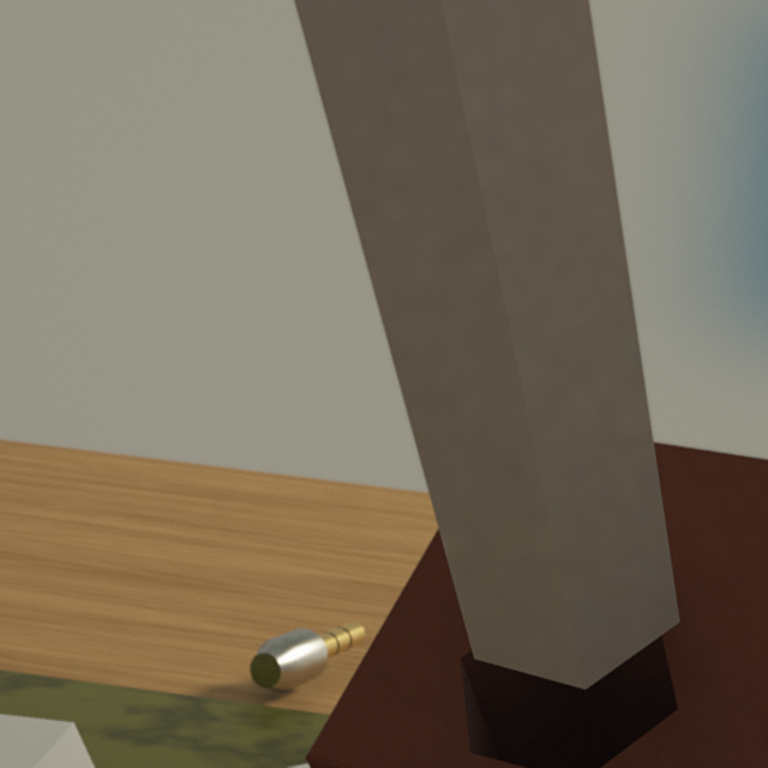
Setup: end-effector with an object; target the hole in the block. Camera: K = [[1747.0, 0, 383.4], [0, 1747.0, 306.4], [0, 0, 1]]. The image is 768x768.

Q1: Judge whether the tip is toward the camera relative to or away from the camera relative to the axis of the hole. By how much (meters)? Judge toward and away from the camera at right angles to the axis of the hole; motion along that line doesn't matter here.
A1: Away, 0.0037 m
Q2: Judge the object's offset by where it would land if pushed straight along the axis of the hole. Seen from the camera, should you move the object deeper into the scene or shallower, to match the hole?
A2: Shallower
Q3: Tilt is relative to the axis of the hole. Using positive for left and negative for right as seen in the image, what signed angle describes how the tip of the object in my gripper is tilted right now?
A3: 3°
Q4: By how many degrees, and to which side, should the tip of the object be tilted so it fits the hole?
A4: 3° to the right
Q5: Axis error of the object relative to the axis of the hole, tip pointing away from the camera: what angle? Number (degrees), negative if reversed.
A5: 3
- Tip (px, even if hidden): (569, 600)
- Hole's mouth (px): (565, 682)
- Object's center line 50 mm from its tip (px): (503, 283)
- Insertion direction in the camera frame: [0.27, 0.75, 0.60]
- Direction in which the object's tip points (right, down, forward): [0.20, 0.74, 0.64]
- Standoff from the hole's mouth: 0.0095 m
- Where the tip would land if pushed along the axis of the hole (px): (585, 651)
